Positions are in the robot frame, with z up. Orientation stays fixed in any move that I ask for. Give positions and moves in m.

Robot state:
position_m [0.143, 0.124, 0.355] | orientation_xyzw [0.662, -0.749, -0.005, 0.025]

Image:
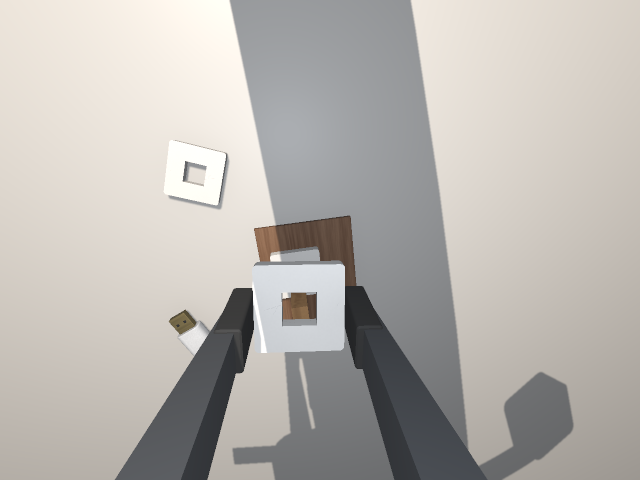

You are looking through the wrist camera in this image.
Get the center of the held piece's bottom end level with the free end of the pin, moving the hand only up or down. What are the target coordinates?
[0.143, 0.124, 0.316]
